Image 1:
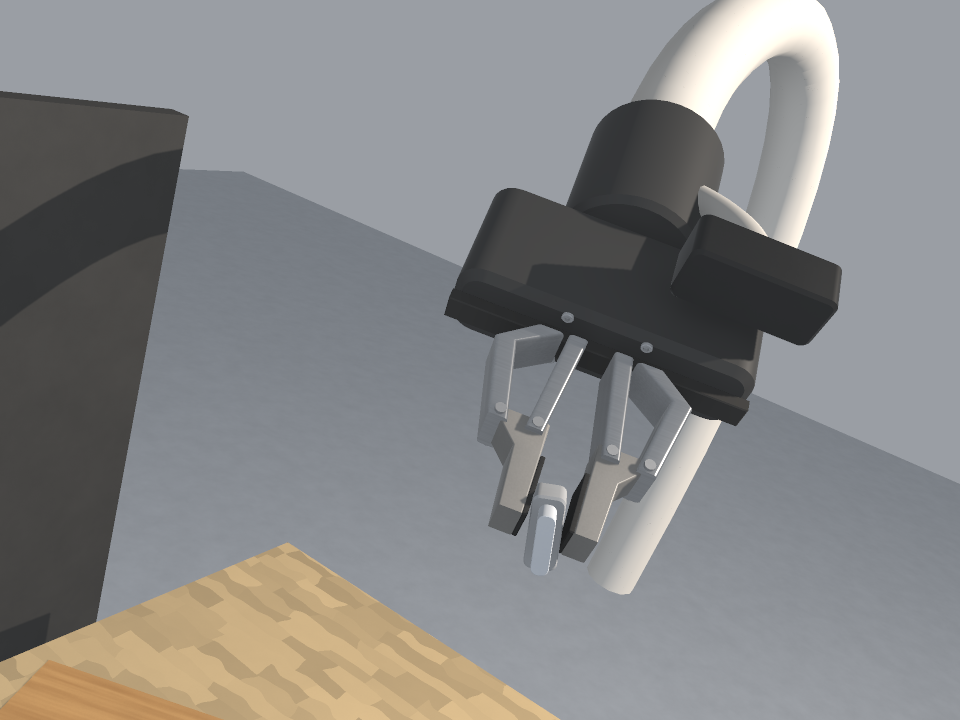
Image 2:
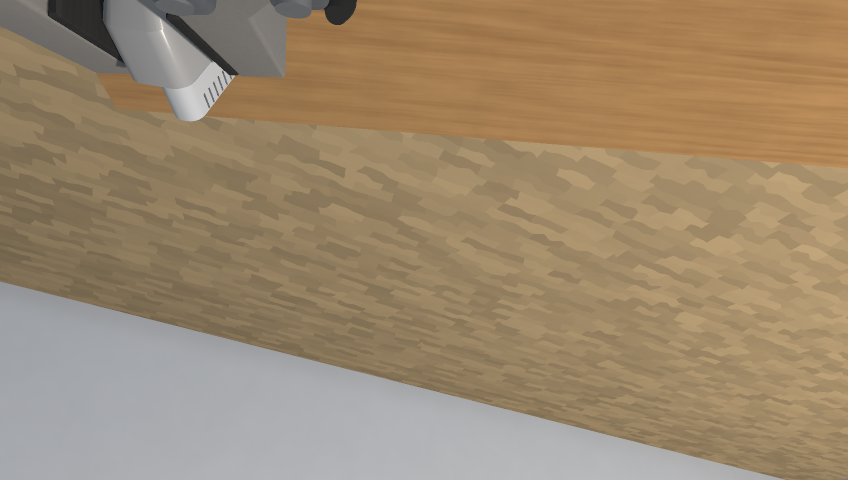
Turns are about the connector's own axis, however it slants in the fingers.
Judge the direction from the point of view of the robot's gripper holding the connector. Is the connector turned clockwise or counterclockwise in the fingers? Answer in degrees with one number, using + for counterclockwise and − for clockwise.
-12.9
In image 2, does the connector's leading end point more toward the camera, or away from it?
away
